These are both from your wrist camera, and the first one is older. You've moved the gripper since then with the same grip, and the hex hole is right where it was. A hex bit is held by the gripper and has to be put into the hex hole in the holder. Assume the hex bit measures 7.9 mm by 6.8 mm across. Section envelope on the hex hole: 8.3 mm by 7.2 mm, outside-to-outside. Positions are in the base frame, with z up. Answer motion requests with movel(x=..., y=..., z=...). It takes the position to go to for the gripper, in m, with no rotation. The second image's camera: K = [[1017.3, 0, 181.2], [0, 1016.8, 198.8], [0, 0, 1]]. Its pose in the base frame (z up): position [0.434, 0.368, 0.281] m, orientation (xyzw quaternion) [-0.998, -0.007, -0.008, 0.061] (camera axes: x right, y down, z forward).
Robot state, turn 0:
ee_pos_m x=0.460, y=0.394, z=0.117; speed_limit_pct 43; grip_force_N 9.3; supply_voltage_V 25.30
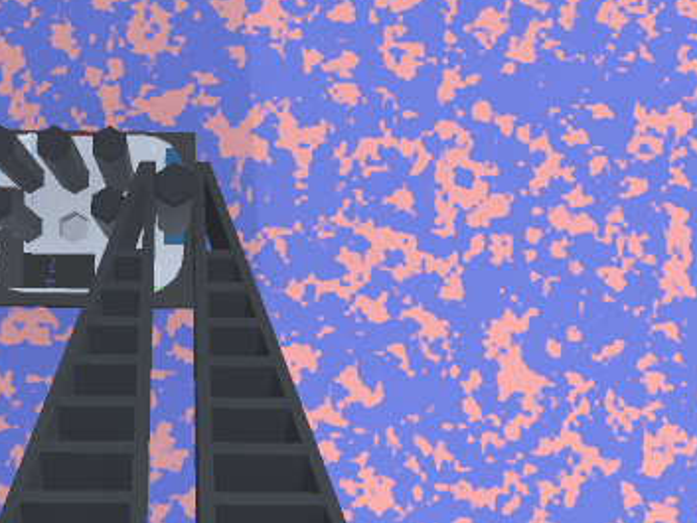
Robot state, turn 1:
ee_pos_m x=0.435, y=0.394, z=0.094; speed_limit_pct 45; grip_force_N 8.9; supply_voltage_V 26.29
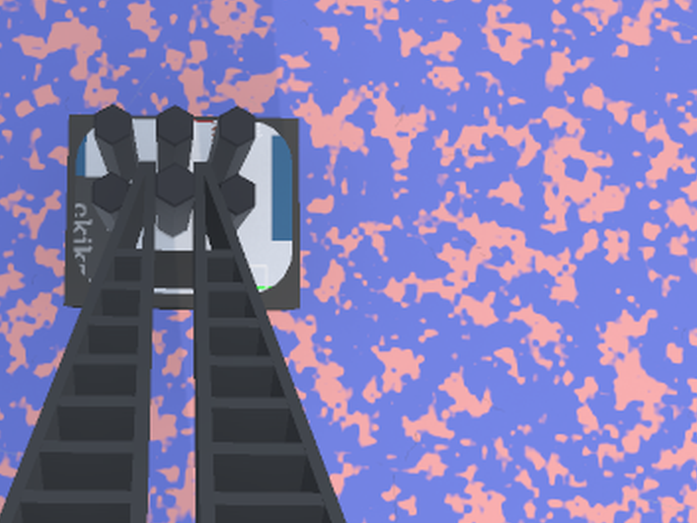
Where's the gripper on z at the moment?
0.094
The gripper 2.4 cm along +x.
movel(x=0.459, y=0.394, z=0.094)
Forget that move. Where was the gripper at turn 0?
x=0.460, y=0.394, z=0.117
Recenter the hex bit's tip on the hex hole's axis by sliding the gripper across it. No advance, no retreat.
movel(x=0.435, y=0.394, z=0.094)
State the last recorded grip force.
8.9 N
